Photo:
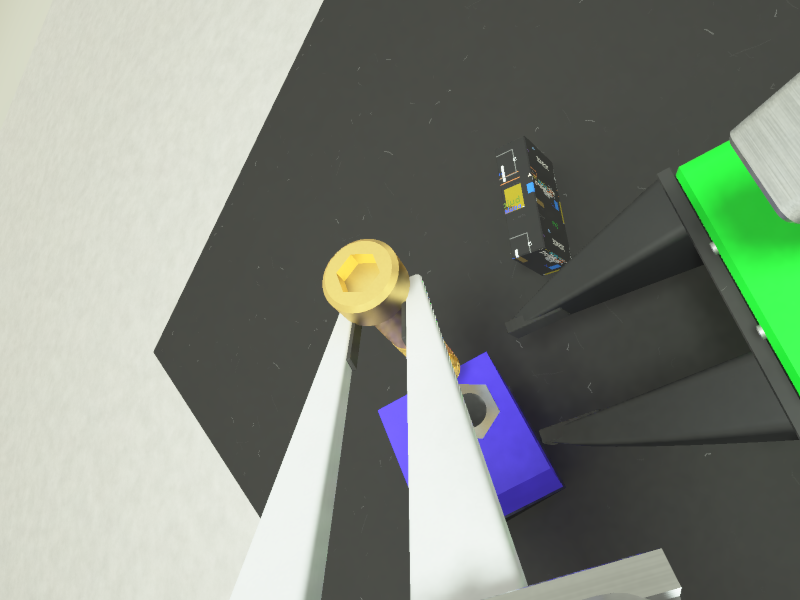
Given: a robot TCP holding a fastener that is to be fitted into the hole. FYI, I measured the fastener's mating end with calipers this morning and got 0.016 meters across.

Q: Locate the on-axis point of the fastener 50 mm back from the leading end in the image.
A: (408, 329)
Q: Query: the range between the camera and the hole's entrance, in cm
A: 25.9 cm
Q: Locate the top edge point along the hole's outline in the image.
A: (467, 393)
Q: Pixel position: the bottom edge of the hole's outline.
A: (469, 428)
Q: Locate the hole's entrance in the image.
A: (468, 410)
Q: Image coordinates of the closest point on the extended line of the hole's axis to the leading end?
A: (459, 401)
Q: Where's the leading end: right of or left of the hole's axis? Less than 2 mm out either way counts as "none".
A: Left
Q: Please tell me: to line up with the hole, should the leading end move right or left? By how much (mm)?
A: Right, 7 mm
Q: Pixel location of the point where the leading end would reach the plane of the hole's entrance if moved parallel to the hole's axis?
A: (453, 380)
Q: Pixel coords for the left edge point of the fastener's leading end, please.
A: (428, 371)
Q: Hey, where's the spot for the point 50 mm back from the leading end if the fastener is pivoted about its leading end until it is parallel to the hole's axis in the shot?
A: (407, 329)
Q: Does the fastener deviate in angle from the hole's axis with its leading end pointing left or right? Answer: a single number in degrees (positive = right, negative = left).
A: 0
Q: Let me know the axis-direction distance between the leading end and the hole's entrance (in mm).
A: 17 mm
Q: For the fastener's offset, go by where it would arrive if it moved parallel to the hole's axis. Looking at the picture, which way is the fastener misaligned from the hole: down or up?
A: Up
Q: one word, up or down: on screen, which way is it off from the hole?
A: up
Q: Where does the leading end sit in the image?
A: (443, 369)
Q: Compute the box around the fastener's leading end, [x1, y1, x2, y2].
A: [428, 354, 459, 385]
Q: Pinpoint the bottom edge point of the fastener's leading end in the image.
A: (444, 385)
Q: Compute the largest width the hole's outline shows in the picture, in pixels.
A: 36 px
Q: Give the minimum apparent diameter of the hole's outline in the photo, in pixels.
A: 34 px
